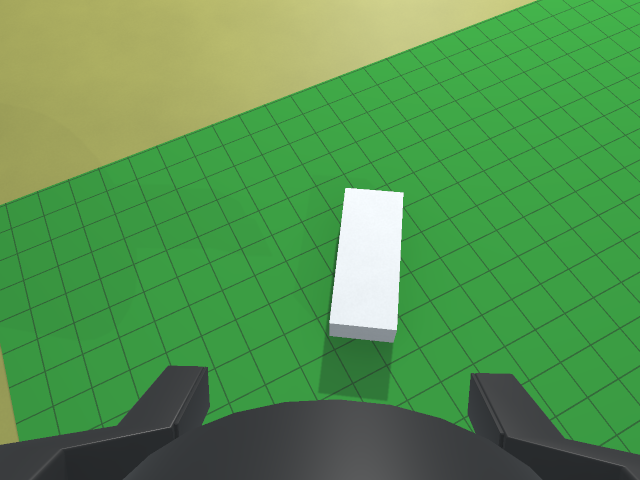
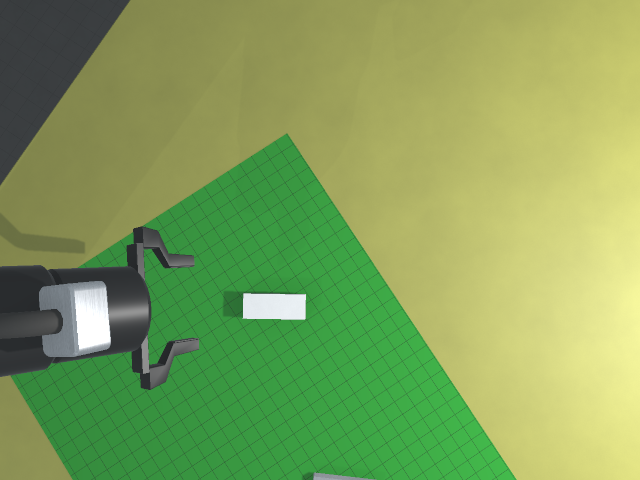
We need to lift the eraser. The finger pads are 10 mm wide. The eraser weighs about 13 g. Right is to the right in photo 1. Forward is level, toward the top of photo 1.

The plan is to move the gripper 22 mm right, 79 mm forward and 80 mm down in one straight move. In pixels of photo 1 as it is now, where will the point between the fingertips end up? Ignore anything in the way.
(383, 254)

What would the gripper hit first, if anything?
The table

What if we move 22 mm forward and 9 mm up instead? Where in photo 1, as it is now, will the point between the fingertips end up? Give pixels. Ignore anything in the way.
(336, 284)
